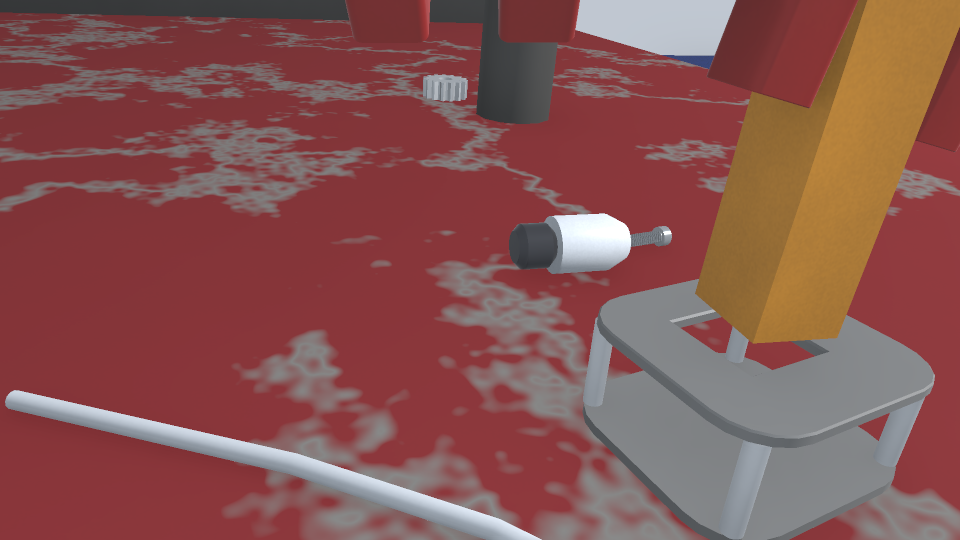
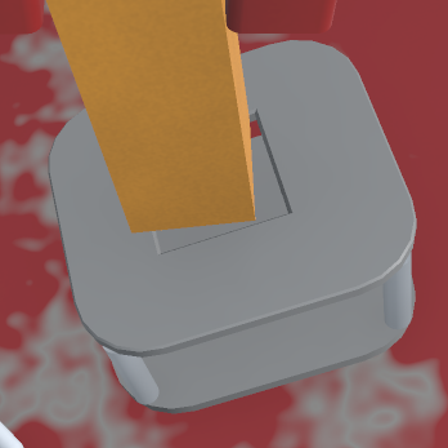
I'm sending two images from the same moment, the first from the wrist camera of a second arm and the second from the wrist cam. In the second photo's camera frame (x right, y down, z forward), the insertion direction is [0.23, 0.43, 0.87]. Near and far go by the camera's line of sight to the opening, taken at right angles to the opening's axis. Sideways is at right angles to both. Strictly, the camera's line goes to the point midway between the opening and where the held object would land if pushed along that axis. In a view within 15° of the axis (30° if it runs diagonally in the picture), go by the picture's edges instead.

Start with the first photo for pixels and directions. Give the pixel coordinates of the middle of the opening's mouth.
(747,335)

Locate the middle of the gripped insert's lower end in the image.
(763,315)

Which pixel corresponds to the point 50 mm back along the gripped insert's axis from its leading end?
(841,81)

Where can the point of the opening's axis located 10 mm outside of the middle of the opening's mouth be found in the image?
(758,297)

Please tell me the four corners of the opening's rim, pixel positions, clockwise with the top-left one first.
(672,321), (743,302), (826,350), (751,375)

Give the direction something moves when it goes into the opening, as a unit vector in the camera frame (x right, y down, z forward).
[-0.07, 0.90, 0.44]

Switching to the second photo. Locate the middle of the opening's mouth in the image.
(208,179)

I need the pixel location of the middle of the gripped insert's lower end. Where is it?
(191,175)

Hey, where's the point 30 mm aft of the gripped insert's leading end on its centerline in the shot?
(162,54)

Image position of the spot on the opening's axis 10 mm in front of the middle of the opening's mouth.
(198,146)

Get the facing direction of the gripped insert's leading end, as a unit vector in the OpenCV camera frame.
[0.18, 0.43, 0.89]

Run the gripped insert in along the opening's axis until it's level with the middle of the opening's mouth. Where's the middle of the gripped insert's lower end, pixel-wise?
(200,202)

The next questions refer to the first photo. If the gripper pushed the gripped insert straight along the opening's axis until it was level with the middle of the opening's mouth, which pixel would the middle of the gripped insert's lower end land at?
(754,347)

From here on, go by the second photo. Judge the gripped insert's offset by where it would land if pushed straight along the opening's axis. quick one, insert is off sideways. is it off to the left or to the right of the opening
to the left

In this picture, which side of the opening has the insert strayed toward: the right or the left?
It has strayed toward the left.

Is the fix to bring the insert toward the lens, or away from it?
Away from the lens, 4.2 mm.

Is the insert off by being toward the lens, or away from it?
Toward the lens, 4.2 mm.

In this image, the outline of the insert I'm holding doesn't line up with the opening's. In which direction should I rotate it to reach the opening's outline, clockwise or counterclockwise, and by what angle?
Counterclockwise, 12.1°.

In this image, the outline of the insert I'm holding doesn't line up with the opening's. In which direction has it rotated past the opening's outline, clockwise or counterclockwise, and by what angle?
Clockwise, 12.1°.
